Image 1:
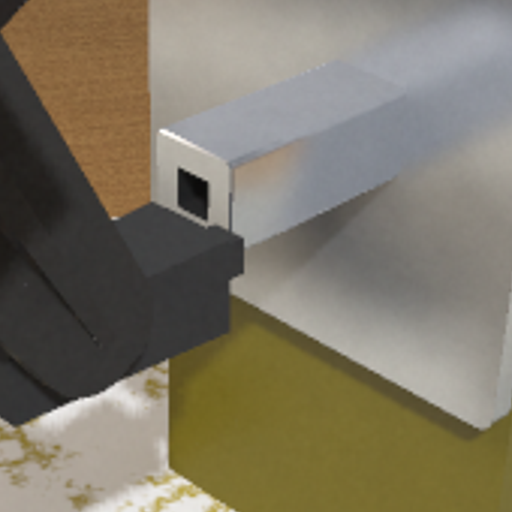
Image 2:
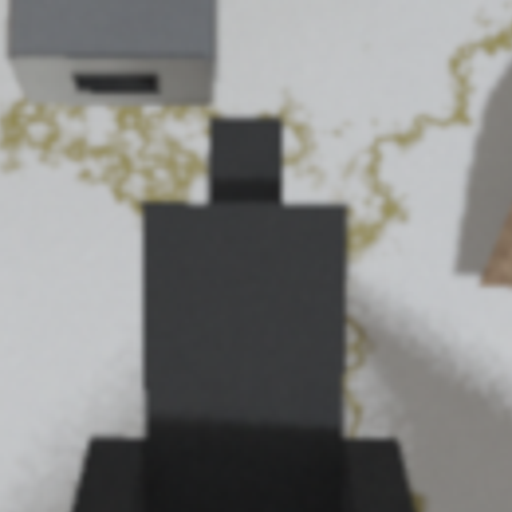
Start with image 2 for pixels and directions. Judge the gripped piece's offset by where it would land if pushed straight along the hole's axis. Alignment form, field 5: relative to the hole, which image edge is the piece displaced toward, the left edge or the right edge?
Right edge
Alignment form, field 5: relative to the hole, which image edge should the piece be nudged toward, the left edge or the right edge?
Left edge
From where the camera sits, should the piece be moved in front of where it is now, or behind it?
in front
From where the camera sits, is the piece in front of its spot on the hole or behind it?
behind
